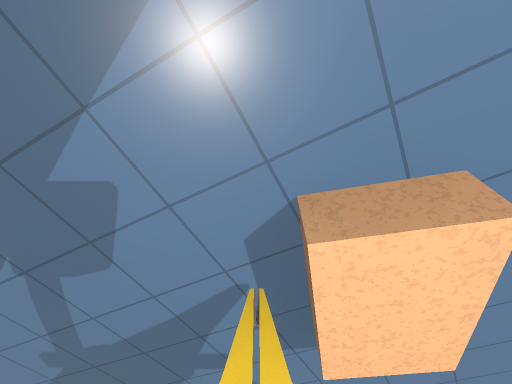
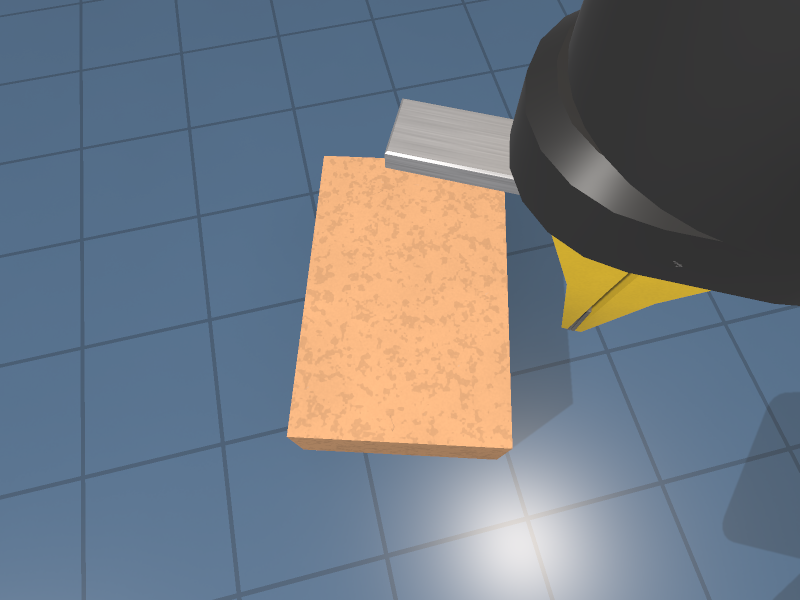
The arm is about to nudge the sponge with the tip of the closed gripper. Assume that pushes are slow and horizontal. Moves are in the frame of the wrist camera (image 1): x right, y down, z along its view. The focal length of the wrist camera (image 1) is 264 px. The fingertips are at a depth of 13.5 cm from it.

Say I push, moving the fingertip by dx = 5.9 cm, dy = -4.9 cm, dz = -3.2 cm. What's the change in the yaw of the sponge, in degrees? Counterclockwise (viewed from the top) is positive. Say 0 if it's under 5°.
-36

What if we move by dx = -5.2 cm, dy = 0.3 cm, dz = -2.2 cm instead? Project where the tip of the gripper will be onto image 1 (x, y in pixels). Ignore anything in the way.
[135, 317]
